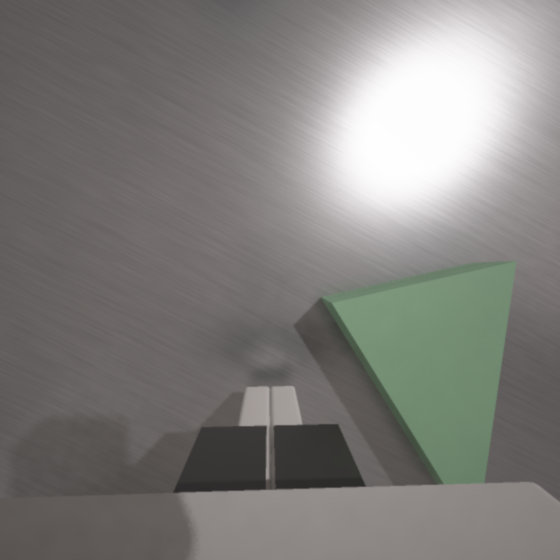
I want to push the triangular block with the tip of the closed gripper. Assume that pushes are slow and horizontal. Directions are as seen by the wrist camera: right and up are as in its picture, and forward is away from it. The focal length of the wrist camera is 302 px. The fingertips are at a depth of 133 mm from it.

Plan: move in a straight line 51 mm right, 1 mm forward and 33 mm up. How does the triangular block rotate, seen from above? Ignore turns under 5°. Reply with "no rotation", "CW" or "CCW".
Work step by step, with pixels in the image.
The push goes from [270, 396] to [384, 322].
In the image, it goes mostly right.
The center of mass is at [426, 359].
The push's line passes above the center of mass.
Pushing right, above the center of mass, turns it clockwise.
Answer: CW

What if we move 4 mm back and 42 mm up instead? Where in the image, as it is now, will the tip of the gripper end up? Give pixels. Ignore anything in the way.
[270, 301]

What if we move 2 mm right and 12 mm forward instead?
[274, 386]

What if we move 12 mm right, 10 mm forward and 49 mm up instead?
[296, 284]

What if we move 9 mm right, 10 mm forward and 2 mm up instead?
[288, 384]
